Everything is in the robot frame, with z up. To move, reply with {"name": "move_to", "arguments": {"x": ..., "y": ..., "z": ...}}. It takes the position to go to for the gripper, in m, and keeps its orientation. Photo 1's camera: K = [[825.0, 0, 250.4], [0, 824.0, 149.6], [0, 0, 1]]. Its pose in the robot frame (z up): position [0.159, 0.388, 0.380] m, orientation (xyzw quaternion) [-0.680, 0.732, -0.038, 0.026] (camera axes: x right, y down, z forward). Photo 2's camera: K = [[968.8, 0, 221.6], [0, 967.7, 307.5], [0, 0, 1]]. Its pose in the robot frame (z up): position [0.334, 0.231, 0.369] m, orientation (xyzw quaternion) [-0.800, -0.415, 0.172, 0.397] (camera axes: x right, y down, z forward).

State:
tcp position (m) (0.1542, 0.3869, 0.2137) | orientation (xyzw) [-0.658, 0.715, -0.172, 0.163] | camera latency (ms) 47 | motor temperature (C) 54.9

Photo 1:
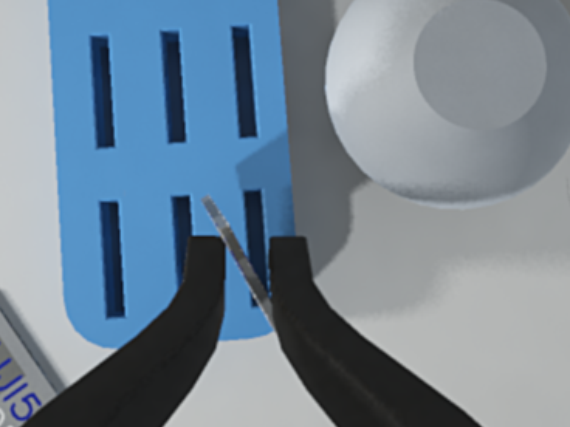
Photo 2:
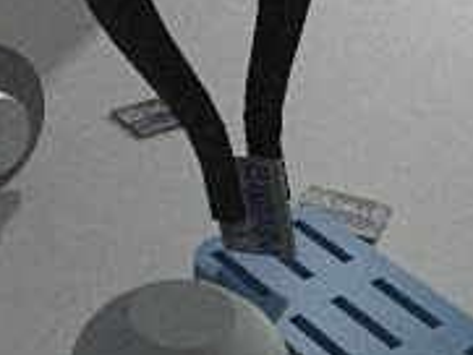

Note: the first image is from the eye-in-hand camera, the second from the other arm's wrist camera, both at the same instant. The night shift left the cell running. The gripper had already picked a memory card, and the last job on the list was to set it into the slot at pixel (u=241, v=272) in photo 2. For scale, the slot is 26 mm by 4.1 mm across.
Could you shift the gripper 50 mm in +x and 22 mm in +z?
{"name": "move_to", "arguments": {"x": 0.2042, "y": 0.3869, "z": 0.2357}}
